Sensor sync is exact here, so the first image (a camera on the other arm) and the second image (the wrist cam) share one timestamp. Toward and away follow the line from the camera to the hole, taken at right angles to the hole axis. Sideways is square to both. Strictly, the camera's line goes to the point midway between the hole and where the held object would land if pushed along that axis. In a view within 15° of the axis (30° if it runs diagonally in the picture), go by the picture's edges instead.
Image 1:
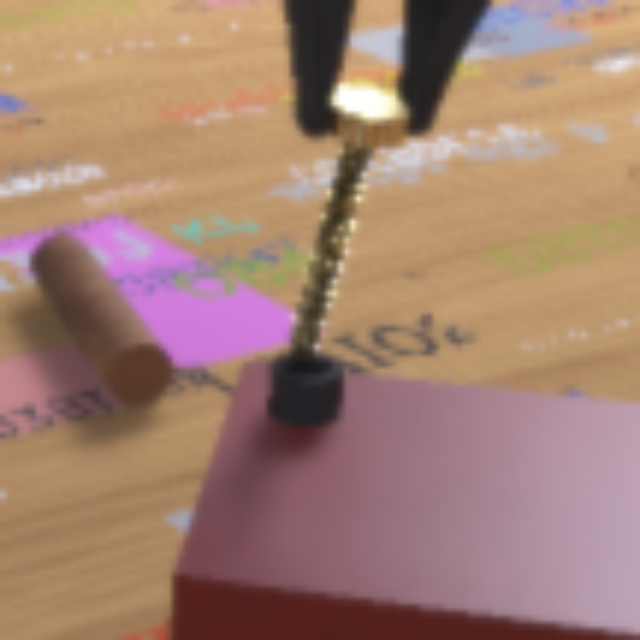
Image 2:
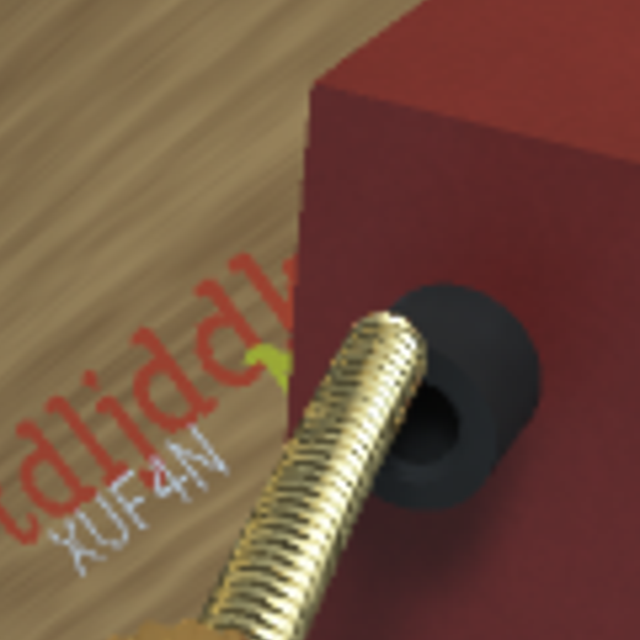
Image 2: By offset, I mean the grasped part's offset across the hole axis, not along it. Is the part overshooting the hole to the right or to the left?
left

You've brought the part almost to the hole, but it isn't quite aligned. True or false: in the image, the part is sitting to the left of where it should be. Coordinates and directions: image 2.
True

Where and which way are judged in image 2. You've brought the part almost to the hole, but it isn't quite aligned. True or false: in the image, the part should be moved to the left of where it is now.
False

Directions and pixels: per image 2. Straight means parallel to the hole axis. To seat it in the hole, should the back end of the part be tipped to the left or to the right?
left

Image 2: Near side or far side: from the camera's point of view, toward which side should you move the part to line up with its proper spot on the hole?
Far side
